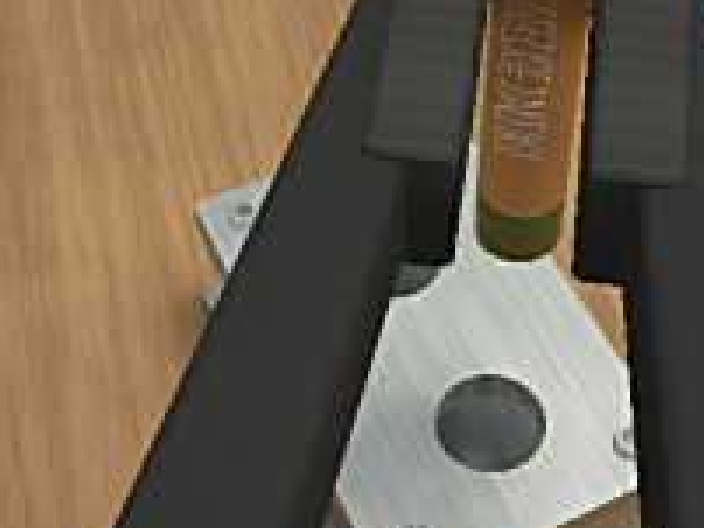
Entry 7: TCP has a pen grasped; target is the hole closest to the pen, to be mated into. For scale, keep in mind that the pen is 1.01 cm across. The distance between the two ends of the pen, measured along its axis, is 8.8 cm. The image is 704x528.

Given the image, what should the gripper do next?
It's lined up and straight, so slide it straight in.

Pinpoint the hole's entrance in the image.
(490, 422)

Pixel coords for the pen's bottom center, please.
(517, 232)

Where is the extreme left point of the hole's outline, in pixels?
(435, 416)

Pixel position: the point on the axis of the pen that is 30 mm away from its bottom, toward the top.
(536, 45)

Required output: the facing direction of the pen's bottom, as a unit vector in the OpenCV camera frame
[-0.08, 0.77, 0.64]

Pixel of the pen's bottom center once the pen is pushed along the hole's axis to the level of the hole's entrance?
(496, 422)

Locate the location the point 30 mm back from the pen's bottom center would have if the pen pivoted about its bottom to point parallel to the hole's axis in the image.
(536, 46)

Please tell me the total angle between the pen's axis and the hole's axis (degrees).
0.1 degrees
